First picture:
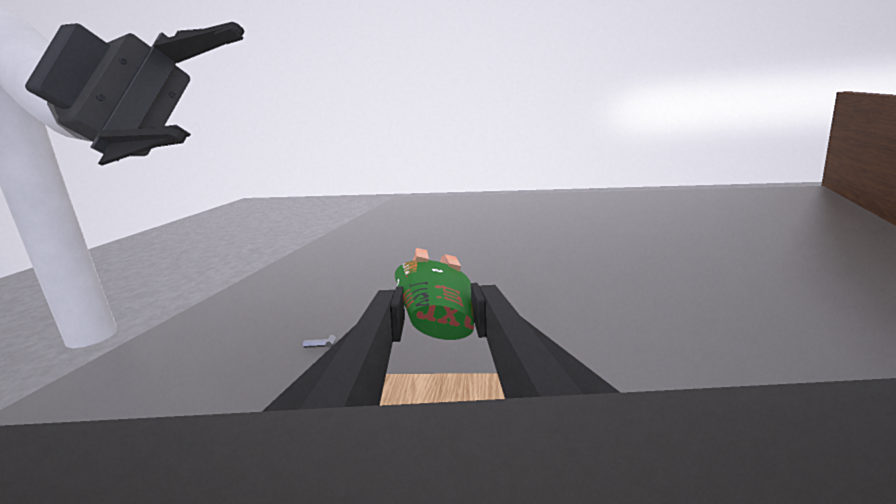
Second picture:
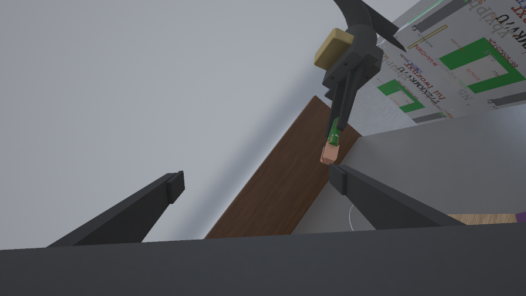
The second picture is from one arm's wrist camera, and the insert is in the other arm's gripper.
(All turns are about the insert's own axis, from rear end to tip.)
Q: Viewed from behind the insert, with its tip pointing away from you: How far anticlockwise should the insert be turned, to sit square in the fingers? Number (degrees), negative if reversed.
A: 16
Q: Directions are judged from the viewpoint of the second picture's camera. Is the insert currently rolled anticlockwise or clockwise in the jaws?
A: anticlockwise
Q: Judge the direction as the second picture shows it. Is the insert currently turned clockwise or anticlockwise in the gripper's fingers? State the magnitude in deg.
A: anticlockwise, 16°
